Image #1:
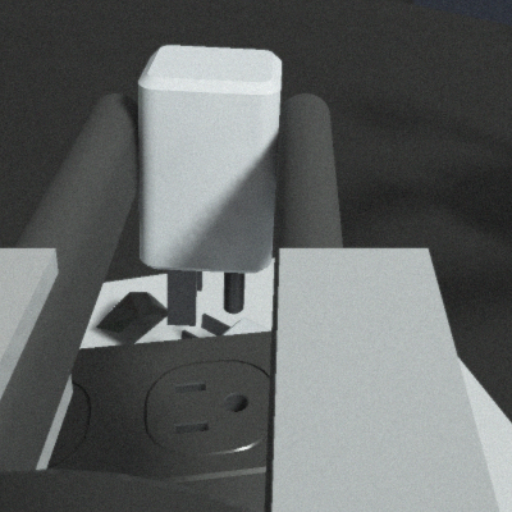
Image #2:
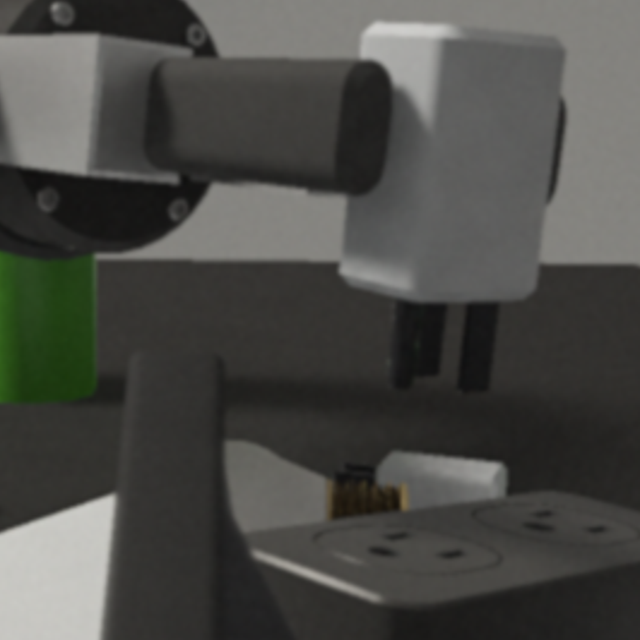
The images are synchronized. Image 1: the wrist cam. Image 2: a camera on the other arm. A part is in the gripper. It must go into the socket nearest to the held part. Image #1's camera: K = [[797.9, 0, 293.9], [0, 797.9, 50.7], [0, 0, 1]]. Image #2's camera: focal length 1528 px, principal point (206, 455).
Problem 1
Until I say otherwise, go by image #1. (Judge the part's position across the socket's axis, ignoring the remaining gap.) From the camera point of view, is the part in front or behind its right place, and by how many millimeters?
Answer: In front, 0.9 mm

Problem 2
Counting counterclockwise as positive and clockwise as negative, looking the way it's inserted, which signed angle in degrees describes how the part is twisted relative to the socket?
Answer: -9°

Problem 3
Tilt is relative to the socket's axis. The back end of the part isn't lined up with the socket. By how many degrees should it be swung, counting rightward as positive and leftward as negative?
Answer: -3°

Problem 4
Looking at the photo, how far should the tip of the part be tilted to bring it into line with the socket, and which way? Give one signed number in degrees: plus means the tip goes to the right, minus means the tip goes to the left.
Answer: 3°
